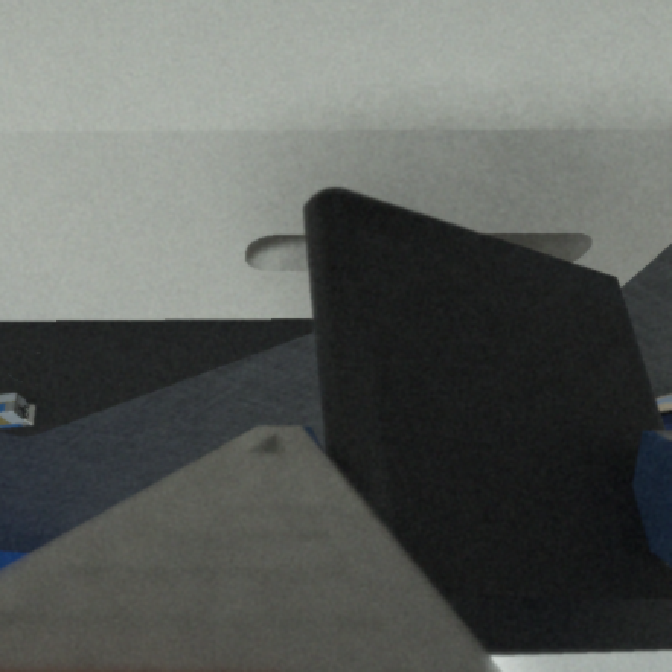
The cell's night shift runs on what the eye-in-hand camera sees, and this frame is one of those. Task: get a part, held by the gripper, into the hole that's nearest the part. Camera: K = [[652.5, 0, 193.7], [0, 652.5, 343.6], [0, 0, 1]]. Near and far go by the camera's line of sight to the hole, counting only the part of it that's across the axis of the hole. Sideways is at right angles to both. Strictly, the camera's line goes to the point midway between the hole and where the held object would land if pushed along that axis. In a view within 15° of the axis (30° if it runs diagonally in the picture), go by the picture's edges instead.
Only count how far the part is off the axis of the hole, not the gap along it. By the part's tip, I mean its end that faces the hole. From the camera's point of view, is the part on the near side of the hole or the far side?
The near side.
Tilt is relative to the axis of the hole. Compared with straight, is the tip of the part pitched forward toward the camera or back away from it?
The tip is pitched forward toward the camera.
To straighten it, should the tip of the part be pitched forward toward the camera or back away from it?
The tip should be pitched back away from the camera.
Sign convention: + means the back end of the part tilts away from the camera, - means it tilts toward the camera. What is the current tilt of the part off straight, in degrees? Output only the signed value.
+1.9
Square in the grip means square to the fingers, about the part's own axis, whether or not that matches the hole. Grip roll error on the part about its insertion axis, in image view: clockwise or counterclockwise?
clockwise
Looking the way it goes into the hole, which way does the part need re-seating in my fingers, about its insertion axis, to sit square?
Counterclockwise
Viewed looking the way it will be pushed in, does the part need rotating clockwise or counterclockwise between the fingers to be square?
counterclockwise
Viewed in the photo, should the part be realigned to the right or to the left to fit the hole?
Left
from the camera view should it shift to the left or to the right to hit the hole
to the left
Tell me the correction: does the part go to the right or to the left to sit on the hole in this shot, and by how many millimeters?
To the left, 7.9 millimeters
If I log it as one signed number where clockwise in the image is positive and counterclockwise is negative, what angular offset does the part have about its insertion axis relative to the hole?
25.4°
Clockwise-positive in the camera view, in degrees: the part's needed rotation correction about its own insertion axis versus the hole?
-25.4°
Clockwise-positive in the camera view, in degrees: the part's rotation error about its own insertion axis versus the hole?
25.4°
